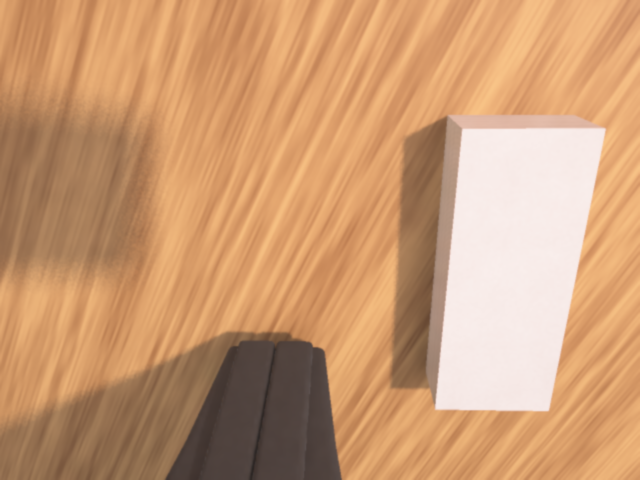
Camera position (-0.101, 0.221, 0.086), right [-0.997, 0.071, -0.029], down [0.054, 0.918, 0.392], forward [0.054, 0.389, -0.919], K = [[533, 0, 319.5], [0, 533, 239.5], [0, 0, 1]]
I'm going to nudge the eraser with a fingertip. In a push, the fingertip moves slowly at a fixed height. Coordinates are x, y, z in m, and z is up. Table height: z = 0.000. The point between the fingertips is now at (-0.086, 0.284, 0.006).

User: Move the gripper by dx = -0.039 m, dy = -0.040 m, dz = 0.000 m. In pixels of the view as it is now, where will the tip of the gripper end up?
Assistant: (503, 158)

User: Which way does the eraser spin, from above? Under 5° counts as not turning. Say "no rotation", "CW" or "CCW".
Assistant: CW
